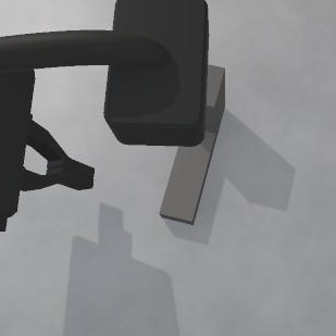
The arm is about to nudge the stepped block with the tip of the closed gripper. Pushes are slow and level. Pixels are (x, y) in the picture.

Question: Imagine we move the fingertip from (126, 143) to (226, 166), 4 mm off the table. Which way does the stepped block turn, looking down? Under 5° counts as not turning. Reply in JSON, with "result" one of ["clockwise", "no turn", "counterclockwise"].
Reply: {"result": "counterclockwise"}
